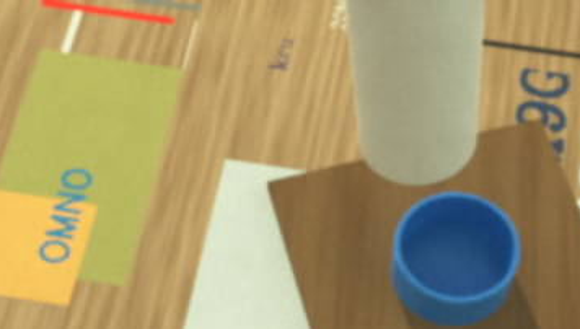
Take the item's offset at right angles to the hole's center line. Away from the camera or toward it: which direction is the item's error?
Away from the camera.
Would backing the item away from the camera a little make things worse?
Yes
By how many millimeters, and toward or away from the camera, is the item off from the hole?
8.7 mm away from the camera.
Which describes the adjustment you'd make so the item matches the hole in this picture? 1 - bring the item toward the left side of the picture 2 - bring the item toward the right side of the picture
2
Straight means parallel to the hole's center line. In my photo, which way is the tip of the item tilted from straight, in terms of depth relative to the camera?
Toward the camera
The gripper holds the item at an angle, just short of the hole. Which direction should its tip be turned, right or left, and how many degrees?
Left, 6 degrees
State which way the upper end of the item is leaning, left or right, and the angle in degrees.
Left, 6 degrees
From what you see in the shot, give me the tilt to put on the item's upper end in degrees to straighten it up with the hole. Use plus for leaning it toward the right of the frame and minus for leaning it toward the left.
6°
